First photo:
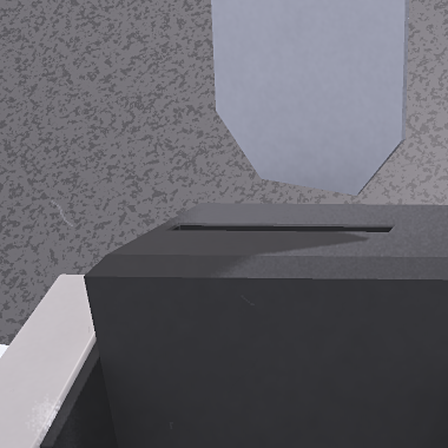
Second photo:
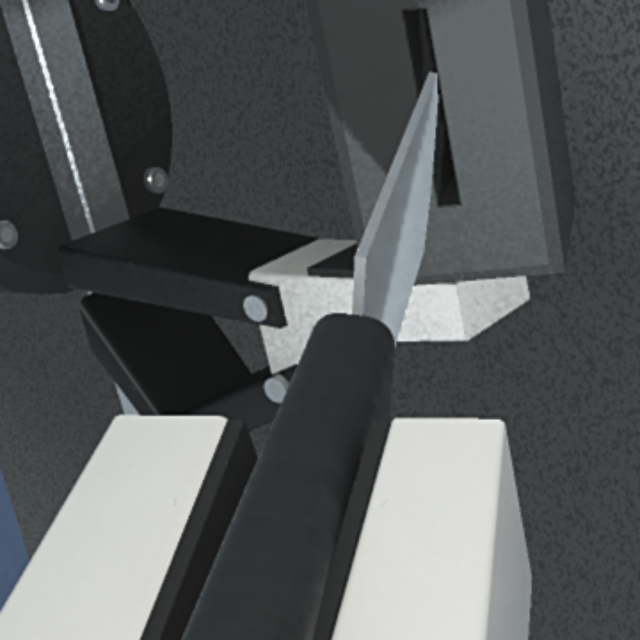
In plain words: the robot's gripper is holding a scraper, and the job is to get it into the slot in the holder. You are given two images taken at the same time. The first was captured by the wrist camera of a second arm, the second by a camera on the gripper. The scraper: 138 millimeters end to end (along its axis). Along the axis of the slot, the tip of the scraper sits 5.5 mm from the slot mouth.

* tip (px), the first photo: x=309, y=186
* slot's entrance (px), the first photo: x=282, y=227
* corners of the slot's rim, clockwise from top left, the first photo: x=168, y=229, x=179, y=223, x=393, y=225, x=387, y=231
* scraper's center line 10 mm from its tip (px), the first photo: x=308, y=108
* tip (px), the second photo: x=432, y=146
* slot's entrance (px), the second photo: x=432, y=110
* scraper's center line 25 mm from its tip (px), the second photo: x=412, y=206
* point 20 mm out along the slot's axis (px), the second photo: x=413, y=139
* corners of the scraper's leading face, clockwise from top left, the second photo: x=434, y=100, x=437, y=101, x=431, y=191, x=427, y=191
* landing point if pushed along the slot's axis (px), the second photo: x=437, y=138
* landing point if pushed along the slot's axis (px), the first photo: x=313, y=227

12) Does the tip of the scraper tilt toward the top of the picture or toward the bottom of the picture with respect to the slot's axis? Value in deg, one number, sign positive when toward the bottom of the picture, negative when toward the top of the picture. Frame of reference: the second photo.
-6

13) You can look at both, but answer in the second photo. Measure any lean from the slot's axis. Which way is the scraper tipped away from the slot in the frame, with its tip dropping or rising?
rising

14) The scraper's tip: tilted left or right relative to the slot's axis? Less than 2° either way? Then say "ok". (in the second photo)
ok

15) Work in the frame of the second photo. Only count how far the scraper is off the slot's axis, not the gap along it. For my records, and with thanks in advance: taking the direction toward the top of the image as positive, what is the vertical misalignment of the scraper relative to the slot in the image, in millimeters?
-4 mm

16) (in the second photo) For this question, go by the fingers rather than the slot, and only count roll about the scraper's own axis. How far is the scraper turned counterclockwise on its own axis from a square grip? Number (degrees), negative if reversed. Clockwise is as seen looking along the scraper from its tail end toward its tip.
-11

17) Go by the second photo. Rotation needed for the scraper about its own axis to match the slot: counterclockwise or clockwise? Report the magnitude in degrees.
15° counterclockwise

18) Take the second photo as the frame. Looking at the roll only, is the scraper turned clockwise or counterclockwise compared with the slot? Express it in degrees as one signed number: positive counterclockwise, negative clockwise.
-15

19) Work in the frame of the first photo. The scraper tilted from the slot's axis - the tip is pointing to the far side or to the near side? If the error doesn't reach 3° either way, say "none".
none

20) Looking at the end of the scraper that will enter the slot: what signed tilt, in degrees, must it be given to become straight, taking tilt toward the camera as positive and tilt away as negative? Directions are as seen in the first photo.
2°
